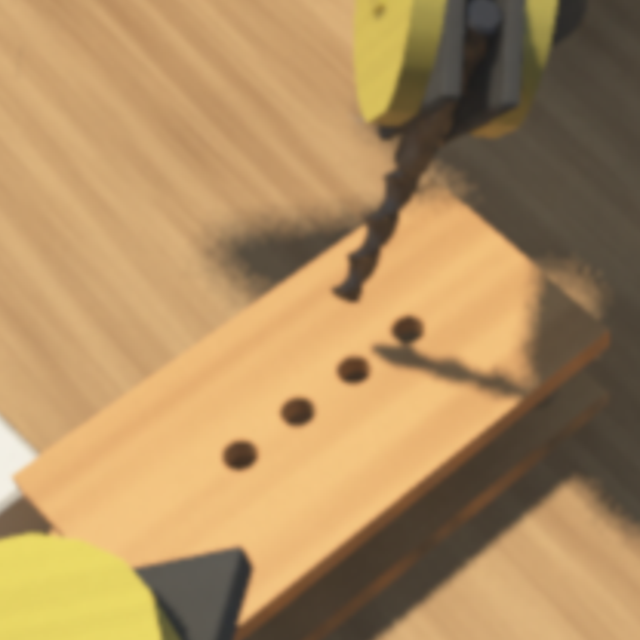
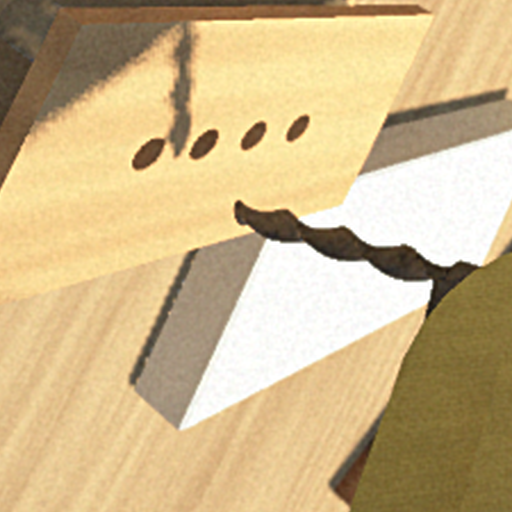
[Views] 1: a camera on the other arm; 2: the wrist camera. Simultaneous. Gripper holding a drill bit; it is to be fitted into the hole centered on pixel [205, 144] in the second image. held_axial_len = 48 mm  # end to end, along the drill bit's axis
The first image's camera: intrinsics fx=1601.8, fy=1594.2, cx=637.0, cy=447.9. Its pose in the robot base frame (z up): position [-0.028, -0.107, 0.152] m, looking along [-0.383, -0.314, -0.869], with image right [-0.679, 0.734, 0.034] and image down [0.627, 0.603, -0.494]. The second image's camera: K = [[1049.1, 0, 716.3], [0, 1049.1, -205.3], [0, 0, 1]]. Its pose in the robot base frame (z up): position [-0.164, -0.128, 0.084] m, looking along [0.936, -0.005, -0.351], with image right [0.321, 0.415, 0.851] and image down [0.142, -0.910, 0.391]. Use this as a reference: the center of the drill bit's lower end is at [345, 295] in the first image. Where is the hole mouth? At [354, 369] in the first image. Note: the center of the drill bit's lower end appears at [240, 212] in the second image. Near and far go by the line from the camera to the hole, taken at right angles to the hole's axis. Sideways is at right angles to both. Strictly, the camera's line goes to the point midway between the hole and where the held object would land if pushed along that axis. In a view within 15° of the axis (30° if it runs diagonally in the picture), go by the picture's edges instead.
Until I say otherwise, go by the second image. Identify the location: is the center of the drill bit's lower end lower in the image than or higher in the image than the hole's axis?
Lower

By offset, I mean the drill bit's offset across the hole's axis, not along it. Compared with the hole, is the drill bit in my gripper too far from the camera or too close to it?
It's too close to the camera.

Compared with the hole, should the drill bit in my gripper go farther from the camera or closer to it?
It should go farther from the camera.

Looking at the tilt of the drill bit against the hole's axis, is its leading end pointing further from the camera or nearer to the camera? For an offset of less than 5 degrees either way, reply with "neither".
Further

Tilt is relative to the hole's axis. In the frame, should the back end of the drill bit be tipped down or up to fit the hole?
down

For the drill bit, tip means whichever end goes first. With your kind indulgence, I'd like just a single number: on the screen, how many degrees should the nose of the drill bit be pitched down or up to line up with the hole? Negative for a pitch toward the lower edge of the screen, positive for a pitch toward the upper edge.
+13°
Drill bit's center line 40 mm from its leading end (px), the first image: [453, 75]
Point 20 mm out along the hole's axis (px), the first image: [327, 250]
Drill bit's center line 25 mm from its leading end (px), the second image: [439, 273]
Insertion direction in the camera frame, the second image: [-0.85, -0.39, 0.35]
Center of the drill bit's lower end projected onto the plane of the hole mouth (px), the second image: [180, 166]
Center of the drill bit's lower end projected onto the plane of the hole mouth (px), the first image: [355, 344]
